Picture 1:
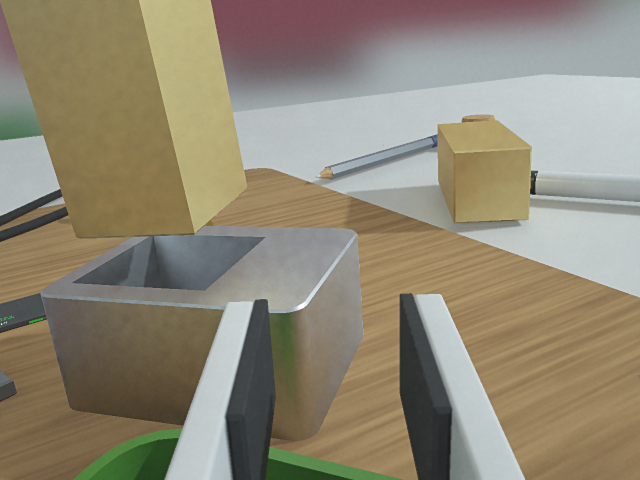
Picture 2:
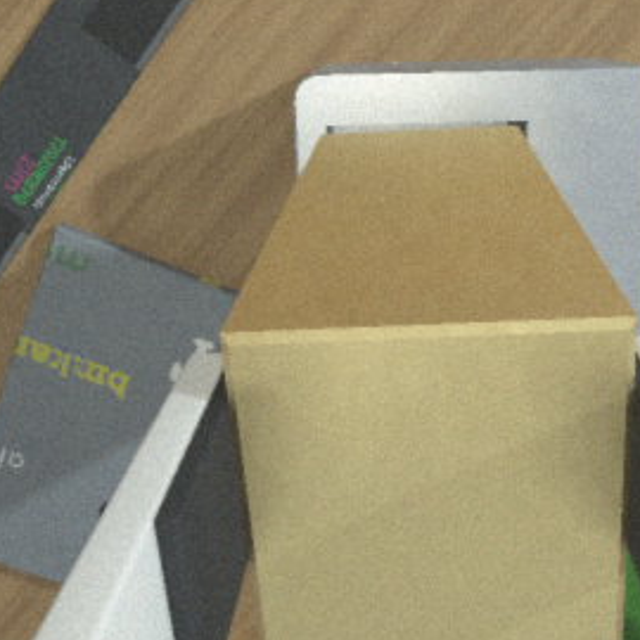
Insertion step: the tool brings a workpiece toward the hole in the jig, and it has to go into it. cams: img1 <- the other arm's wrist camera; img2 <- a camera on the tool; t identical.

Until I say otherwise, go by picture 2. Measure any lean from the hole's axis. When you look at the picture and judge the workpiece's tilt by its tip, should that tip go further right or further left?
The tip should go further left.
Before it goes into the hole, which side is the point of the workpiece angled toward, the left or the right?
It's angled toward the right.
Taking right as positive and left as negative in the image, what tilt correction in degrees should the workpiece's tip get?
-2.5°
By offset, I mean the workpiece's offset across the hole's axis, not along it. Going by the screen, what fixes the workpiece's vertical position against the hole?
Bring it lower
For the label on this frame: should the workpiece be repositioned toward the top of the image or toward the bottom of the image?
Bottom
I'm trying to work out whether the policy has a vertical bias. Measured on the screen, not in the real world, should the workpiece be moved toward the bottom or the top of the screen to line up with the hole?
Bottom
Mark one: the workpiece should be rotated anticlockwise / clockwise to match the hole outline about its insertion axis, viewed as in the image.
clockwise
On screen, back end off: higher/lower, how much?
Lower, 3.9°
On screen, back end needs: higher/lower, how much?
Higher, 3.9°
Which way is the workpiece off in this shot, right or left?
It's off to the left.
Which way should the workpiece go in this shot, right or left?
It should go right.
